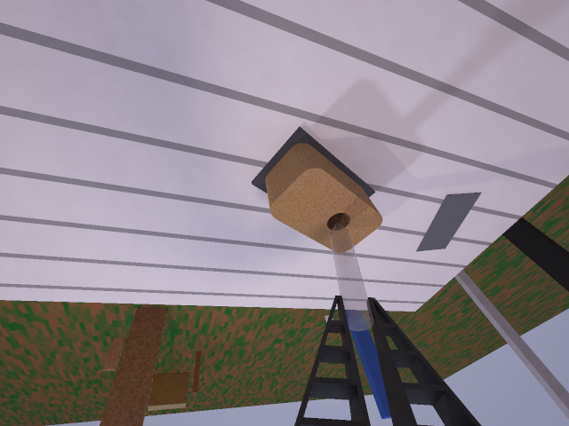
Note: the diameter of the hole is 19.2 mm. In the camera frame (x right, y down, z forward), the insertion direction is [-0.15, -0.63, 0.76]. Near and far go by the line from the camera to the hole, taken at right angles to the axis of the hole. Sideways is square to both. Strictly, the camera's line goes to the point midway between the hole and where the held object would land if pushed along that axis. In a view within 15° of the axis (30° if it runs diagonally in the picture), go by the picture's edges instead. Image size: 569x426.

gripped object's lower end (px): x=337, y=224
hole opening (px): x=338, y=221
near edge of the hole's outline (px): x=335, y=214
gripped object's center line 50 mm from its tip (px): x=347, y=271
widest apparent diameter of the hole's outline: 24 px
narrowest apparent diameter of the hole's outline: 16 px
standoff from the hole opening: 0.5 mm
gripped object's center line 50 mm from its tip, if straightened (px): x=360, y=274
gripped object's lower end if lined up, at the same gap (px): x=338, y=222
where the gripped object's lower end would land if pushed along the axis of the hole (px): x=337, y=224
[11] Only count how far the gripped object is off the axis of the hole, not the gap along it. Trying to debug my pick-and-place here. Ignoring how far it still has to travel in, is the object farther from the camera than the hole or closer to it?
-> Farther
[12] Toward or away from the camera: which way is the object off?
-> Away from the camera
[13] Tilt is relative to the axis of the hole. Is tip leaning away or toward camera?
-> away
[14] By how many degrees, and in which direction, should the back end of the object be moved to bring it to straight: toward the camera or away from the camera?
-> 9°, away from the camera
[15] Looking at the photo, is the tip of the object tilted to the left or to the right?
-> To the right.
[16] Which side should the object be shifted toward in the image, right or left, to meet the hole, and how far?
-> Right, 1.8 mm
